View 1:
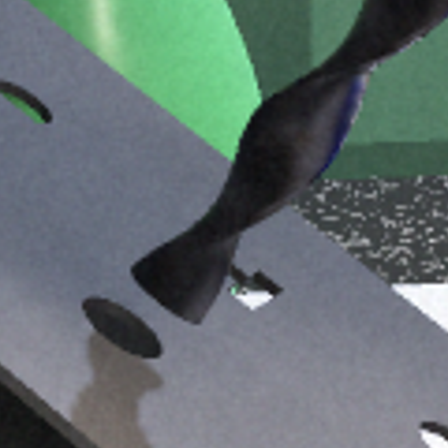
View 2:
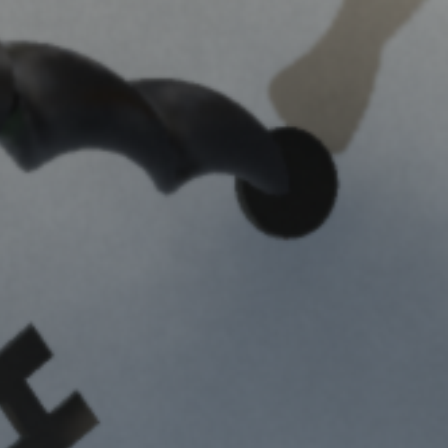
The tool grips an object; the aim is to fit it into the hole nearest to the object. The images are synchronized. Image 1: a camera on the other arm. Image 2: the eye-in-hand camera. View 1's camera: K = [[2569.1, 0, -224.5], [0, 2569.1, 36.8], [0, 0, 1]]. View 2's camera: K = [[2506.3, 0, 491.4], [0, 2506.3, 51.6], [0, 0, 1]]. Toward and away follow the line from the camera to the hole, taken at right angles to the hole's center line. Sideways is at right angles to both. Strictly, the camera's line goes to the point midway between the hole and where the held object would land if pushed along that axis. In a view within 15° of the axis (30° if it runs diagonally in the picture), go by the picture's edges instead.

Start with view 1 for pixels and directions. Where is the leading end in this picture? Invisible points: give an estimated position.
(165, 296)
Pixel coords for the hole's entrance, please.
(122, 327)
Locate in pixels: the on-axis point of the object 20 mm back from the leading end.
(268, 166)
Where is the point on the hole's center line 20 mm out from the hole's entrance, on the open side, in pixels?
(219, 189)
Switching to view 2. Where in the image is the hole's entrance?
(286, 182)
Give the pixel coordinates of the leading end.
(253, 155)
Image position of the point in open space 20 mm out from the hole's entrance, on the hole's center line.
(187, 194)
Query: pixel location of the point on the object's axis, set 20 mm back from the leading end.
(157, 134)
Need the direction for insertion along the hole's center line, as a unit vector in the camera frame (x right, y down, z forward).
[0.34, 0.00, 0.94]
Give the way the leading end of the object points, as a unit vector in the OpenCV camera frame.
[0.30, 0.12, 0.95]
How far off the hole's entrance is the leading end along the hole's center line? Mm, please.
6.9 mm
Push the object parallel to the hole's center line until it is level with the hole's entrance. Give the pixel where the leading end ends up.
(286, 152)
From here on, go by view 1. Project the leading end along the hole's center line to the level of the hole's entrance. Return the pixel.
(131, 343)
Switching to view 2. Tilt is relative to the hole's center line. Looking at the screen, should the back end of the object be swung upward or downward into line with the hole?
downward
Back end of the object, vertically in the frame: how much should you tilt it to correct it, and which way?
7°, down
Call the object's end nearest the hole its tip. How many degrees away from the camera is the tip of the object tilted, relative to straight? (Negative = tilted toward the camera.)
3°
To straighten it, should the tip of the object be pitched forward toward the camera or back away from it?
The tip should be pitched forward toward the camera.
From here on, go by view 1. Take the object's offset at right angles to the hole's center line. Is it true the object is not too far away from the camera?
Yes
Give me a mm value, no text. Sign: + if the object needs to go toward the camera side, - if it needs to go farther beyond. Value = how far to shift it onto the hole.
-2.1
